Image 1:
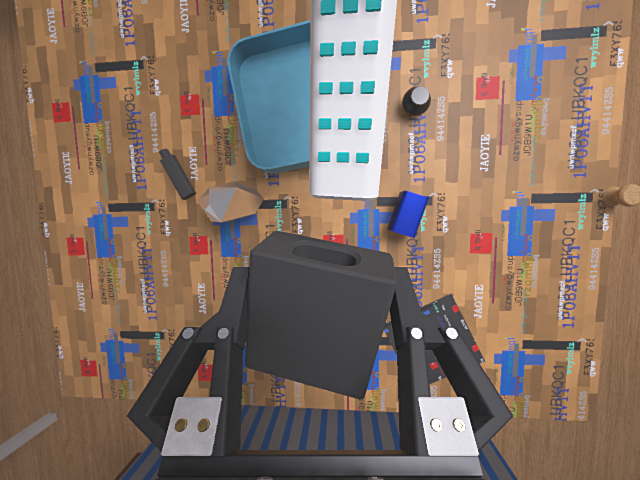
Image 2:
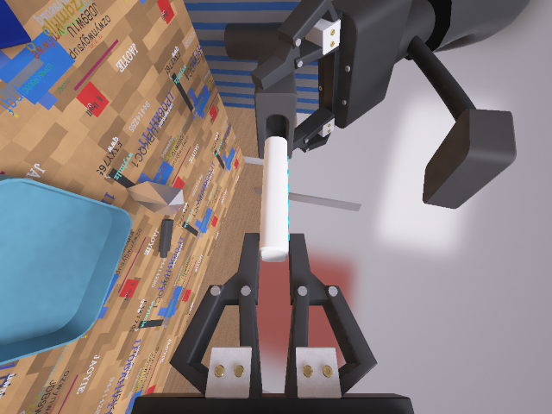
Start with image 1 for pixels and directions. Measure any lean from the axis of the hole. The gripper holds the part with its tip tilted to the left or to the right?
The tip is tilted to the right.

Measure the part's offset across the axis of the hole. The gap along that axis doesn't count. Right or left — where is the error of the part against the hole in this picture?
Right
